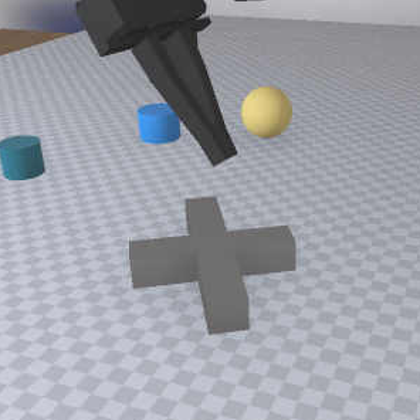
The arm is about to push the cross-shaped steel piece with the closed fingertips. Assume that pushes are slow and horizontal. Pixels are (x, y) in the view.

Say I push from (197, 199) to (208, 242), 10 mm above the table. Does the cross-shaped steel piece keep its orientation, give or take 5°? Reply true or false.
true
